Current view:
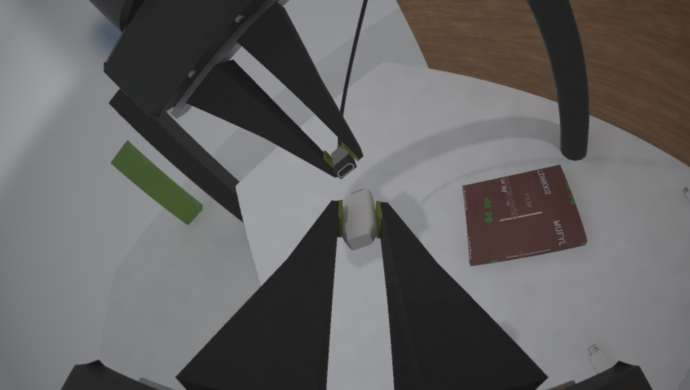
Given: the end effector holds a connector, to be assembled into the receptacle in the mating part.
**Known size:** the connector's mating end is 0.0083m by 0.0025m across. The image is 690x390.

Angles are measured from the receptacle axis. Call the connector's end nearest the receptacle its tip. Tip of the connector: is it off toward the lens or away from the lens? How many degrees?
Away from the lens, 11.3°
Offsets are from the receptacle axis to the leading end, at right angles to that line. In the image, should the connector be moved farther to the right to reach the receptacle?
No
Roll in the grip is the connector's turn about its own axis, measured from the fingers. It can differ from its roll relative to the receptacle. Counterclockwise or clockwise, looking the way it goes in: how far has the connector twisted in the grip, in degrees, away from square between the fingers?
counterclockwise, 25.9 degrees
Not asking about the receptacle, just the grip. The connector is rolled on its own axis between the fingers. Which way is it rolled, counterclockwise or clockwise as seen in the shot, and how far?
Counterclockwise, 25.9°
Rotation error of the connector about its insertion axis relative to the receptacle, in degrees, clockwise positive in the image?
+16.3
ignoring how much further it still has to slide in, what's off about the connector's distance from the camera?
it's too far
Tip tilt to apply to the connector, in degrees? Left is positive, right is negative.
+6.1°
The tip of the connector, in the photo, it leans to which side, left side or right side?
right
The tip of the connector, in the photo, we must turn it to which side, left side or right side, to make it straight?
left
